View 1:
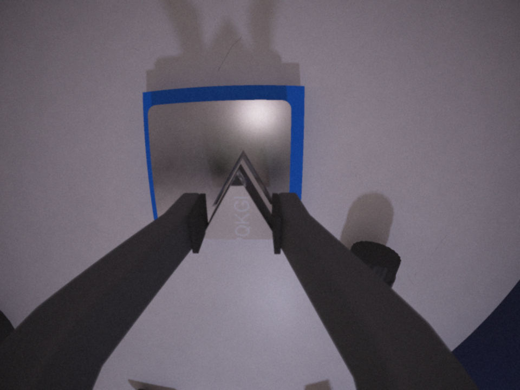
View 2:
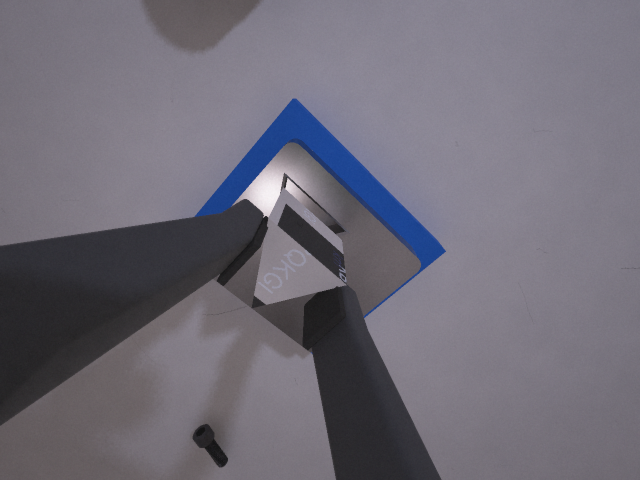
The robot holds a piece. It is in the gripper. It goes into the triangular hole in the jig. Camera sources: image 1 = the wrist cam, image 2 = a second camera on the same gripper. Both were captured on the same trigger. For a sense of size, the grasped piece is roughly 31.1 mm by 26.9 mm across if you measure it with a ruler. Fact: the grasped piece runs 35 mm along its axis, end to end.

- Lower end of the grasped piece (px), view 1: (243, 192)
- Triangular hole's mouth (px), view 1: (243, 188)
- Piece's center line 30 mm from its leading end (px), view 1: (239, 214)
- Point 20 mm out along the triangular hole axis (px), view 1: (241, 200)
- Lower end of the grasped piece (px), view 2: (298, 229)
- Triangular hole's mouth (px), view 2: (300, 221)
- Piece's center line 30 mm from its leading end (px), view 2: (290, 264)
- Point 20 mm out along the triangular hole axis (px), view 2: (296, 240)
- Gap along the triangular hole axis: 8.5 mm
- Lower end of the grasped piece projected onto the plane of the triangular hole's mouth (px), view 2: (299, 222)
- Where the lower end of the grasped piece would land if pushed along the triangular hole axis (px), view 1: (243, 187)

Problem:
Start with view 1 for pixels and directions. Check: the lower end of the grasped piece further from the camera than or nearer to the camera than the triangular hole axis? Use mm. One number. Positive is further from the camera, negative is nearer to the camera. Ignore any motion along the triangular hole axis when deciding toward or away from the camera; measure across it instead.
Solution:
-0.6
